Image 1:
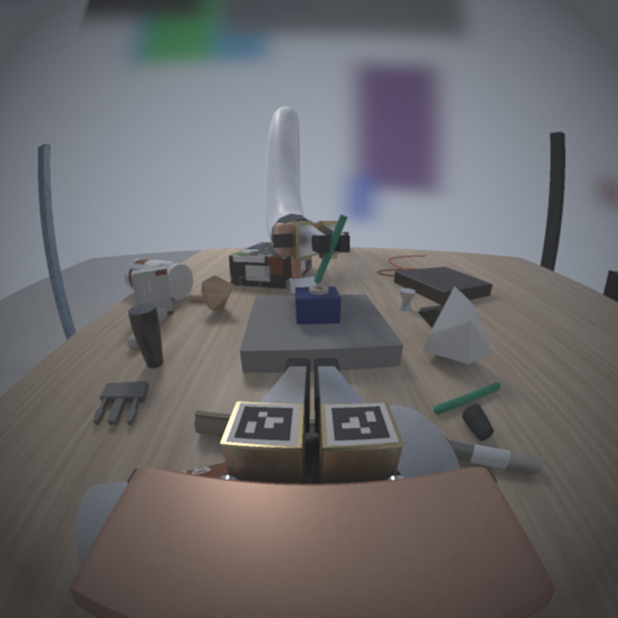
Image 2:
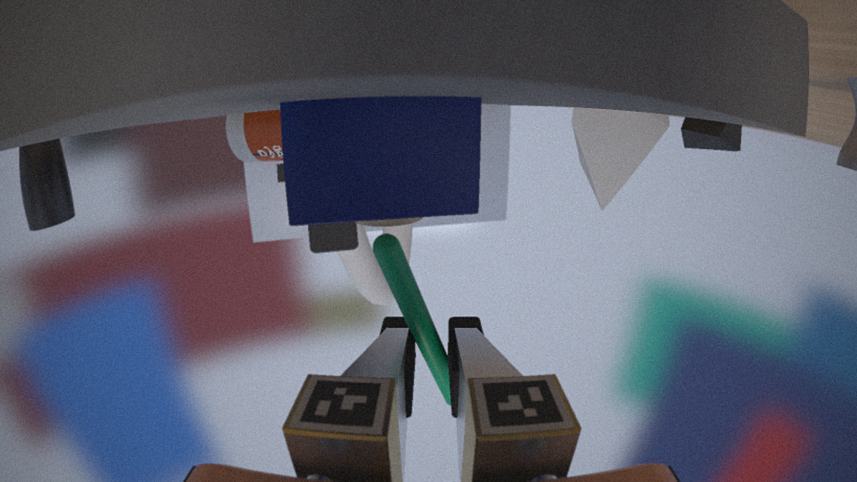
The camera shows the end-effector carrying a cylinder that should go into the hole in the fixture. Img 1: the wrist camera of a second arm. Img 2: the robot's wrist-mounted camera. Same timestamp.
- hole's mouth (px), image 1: [318, 288]
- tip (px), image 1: [316, 282]
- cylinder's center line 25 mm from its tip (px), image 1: [325, 260]
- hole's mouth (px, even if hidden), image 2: [387, 215]
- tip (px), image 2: [381, 236]
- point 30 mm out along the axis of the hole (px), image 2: [391, 316]
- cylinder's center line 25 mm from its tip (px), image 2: [413, 307]
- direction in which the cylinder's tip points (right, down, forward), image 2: [-0.30, -0.81, -0.50]
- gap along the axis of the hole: 4 mm
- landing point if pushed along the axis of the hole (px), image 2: [380, 219]
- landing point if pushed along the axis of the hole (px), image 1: [316, 287]
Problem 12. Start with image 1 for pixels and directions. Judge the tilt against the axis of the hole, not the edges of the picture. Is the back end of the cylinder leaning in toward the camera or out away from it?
toward
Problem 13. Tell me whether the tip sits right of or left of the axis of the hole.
left
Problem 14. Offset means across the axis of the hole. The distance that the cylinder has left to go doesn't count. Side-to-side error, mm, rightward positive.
-2 mm
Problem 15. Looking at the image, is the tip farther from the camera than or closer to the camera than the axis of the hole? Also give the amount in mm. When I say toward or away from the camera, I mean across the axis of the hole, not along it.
3 mm farther
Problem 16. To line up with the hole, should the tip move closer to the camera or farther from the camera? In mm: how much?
3 mm closer
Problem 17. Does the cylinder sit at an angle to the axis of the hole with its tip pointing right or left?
left
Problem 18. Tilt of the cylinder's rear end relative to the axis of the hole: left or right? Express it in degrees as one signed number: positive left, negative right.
-20
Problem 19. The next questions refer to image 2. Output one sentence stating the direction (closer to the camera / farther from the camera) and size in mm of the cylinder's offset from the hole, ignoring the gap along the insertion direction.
The cylinder is 3 mm closer to the camera.
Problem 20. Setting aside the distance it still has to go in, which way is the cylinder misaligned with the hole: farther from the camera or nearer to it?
Nearer
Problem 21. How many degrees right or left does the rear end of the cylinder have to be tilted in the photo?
19° left.
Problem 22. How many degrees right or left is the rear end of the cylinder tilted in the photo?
19° right.
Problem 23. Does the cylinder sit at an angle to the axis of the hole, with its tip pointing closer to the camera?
yes
